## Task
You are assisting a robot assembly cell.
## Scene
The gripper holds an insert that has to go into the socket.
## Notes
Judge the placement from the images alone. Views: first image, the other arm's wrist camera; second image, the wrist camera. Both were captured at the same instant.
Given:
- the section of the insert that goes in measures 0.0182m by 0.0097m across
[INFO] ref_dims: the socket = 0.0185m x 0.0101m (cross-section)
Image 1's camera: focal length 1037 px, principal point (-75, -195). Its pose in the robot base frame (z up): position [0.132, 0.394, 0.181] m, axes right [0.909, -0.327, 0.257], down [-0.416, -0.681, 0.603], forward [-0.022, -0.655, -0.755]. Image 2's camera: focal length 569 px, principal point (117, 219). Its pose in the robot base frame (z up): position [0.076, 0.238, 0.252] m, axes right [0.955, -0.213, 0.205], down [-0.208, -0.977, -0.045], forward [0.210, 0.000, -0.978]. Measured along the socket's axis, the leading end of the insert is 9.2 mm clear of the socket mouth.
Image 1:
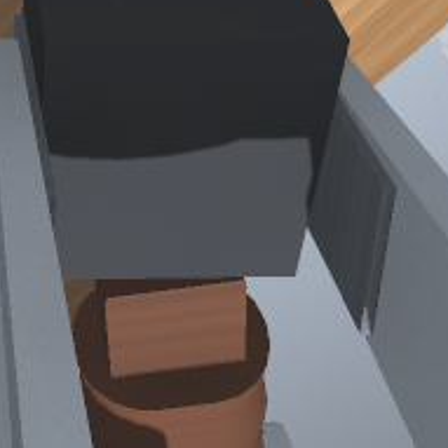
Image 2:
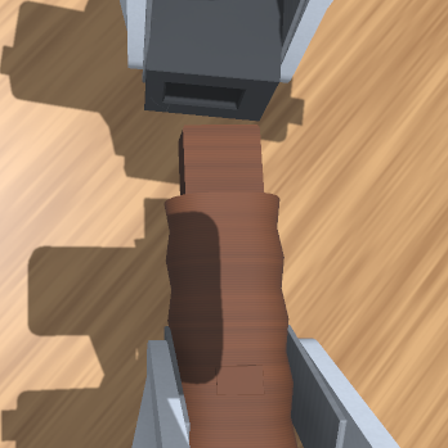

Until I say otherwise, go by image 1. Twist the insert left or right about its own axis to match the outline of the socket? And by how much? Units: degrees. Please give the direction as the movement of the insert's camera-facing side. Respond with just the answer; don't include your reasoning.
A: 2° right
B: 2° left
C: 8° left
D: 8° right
B
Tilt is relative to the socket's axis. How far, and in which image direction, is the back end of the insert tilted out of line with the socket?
6° to the right
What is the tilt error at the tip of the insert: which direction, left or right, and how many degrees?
Left, 6°
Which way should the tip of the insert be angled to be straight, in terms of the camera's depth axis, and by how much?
Away from the camera, 5°
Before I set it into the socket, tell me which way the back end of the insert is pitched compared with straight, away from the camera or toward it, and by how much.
Away from the camera by 5°
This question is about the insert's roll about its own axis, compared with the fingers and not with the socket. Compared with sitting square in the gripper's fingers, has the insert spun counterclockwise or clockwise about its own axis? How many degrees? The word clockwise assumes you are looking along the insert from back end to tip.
0°
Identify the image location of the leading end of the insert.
(166, 257)
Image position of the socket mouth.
(138, 206)
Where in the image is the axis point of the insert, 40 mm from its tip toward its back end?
(172, 421)
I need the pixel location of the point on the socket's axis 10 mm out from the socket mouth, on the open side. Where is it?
(131, 259)
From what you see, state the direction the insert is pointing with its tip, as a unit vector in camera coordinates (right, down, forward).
[-0.14, -0.84, -0.52]
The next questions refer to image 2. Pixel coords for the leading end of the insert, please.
(217, 131)
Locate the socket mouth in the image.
(202, 96)
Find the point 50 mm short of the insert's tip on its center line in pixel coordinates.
(228, 340)
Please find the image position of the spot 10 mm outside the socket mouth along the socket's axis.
(199, 133)
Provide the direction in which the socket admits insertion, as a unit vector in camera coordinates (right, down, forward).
[0.12, -0.96, 0.25]
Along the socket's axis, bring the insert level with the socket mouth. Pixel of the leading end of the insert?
(220, 97)
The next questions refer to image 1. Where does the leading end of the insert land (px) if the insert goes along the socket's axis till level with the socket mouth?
(173, 208)
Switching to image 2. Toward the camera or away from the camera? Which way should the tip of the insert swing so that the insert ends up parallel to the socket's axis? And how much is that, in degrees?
away, 4°
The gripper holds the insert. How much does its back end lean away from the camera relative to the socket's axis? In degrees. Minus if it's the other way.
4
